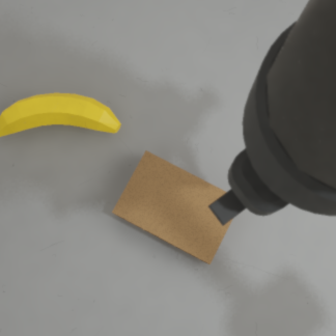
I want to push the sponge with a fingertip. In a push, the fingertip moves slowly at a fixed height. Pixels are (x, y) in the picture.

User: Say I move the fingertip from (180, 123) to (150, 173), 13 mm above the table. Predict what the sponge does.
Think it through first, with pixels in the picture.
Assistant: In the picture, it goes mostly down.
The center of mass is at (177, 207).
The push's line passes left of the center of mass.
Pushing down, left of the center of mass, turns it counterclockwise.
Answer: It slides, and turns counterclockwise by about 20° (seen from above).
